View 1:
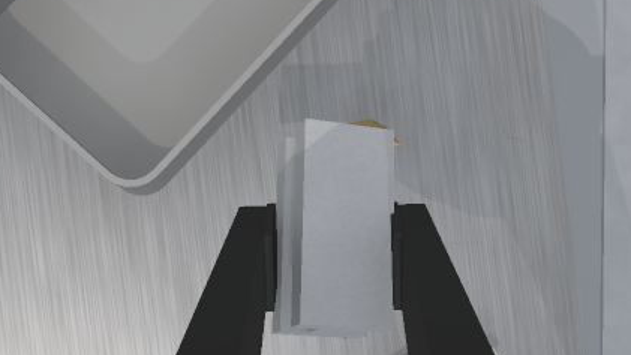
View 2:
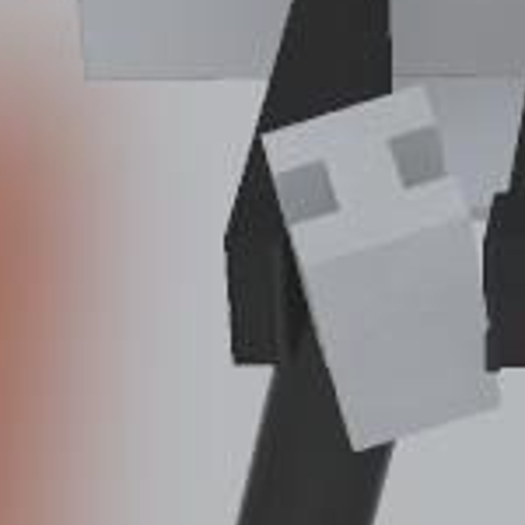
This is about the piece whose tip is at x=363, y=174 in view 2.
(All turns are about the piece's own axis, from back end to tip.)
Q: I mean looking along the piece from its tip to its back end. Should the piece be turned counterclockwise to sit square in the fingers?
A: No
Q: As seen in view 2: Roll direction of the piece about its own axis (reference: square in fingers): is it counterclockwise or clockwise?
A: Counterclockwise
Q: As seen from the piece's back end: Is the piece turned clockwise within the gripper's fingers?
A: Yes
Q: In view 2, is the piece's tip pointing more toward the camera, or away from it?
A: Toward
